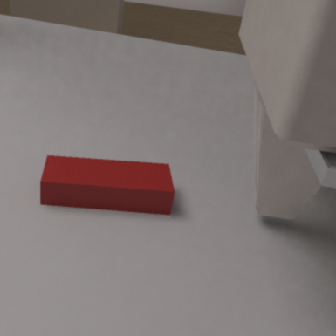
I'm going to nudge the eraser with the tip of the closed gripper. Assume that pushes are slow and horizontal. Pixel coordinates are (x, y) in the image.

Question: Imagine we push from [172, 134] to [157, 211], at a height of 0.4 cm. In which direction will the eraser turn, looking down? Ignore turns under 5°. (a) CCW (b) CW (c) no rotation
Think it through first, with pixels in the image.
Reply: In the image, it goes mostly down.
The center of mass is at [106, 183]. Projected to the push's height, it's at [105, 187].
The push's line passes right of the center of mass.
Pushing down, right of the center of mass, turns it clockwise.
Answer: b
